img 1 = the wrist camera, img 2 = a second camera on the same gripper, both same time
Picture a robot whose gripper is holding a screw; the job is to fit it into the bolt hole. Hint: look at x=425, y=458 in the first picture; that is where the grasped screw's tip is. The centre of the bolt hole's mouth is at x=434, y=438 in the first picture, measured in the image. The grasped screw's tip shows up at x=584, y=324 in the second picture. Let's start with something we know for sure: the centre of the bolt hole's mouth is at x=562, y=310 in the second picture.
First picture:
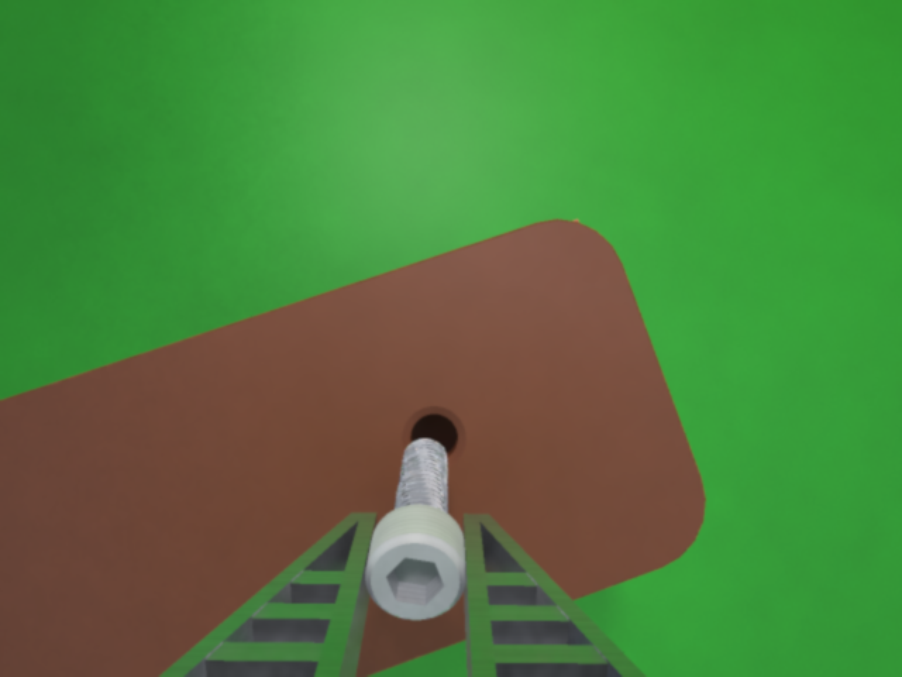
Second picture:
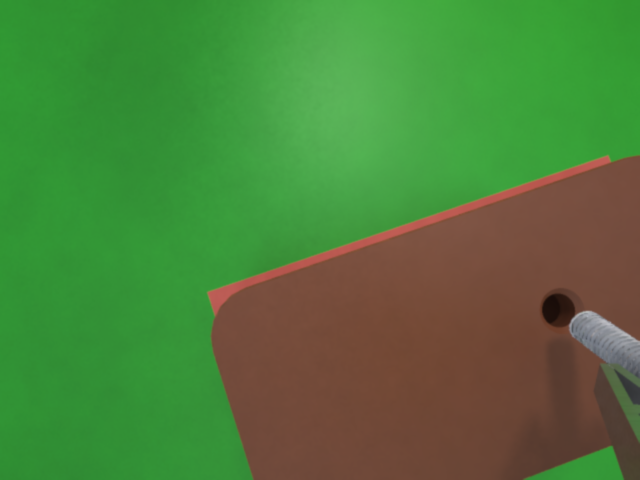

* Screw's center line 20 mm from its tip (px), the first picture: x=417, y=553
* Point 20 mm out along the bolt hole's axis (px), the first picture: x=432, y=455
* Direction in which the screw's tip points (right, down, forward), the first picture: [-0.01, -0.26, 0.97]
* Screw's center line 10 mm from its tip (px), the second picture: x=624, y=353
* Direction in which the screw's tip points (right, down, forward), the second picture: [-0.01, -0.26, 0.97]
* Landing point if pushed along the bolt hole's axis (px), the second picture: x=557, y=319
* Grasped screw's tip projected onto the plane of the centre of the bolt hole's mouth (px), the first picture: x=426, y=451

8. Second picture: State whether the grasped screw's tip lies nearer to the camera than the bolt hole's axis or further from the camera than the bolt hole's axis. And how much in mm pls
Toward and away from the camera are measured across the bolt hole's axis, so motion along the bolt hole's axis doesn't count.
Nearer, 0.8 mm

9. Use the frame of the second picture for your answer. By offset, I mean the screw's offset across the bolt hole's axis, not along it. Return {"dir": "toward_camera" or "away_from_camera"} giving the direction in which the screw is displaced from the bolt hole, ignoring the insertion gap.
{"dir": "toward_camera"}

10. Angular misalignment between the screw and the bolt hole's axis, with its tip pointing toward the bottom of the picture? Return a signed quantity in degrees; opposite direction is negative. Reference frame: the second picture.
-19.7

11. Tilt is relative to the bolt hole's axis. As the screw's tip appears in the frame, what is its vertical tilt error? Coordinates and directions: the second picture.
Tip tilted up

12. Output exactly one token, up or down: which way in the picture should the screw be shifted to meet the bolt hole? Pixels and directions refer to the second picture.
up

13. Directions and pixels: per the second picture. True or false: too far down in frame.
True
